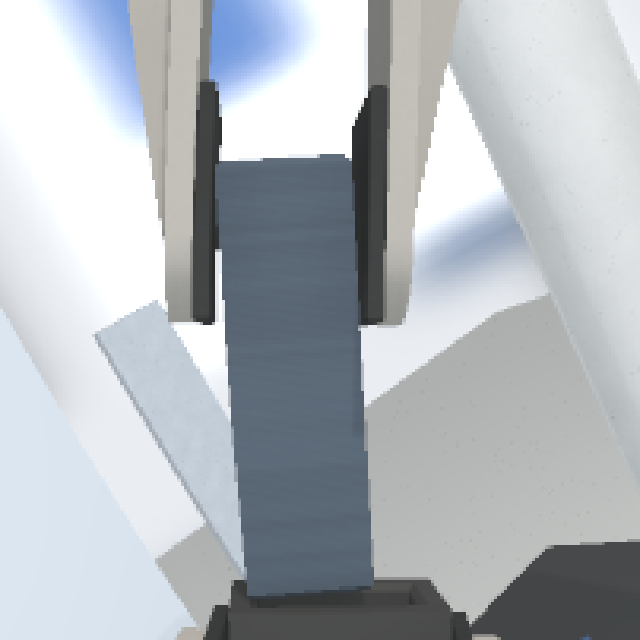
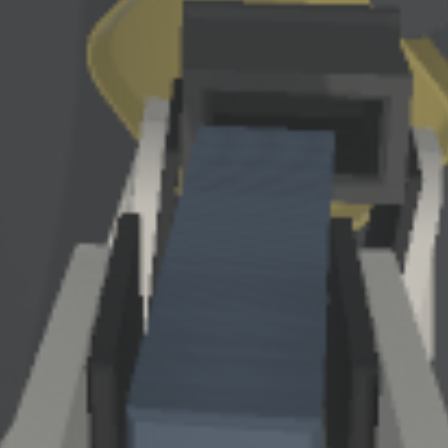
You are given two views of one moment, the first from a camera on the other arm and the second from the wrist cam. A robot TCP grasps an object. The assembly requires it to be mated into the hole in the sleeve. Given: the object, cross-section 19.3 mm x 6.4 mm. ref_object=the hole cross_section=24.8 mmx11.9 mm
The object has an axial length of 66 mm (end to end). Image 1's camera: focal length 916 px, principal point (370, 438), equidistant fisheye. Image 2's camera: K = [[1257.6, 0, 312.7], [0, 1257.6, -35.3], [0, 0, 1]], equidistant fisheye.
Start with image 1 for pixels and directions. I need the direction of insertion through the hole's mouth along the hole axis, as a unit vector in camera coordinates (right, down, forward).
[-0.02, 1.00, 0.10]
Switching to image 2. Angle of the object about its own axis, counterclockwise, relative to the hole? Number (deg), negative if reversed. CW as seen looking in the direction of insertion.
1
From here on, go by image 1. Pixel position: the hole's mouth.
(336, 594)
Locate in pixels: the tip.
(310, 589)
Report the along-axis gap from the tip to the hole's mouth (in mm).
1.1 mm
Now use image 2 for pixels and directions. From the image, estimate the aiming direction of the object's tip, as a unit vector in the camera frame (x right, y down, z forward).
[0.03, -0.32, 0.95]
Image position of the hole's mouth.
(295, 138)
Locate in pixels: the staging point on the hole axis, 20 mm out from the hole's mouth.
(301, 194)
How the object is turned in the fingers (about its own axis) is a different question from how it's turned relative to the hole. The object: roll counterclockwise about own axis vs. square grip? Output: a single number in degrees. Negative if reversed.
0
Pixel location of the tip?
(266, 145)
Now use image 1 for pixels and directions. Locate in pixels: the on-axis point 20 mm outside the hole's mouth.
(337, 469)
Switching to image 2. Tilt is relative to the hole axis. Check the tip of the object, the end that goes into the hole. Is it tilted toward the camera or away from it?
Toward the camera
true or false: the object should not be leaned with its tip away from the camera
false
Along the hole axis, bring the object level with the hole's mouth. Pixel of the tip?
(266, 142)
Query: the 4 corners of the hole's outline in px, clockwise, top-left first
(210, 97), (383, 102), (378, 178), (208, 173)
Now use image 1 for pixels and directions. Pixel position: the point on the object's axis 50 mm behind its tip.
(287, 264)
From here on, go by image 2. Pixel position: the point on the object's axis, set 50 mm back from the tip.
(235, 353)
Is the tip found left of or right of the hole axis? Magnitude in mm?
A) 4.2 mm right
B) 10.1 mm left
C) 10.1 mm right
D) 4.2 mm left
D
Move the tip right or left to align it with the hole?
Right
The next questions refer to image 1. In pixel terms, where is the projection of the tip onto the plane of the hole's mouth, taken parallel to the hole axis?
(310, 596)
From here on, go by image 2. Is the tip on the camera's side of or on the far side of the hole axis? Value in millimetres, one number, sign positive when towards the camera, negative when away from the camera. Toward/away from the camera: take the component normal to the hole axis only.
-0.3
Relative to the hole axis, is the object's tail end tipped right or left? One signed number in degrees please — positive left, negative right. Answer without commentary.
5
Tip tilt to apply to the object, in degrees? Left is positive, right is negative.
+5°
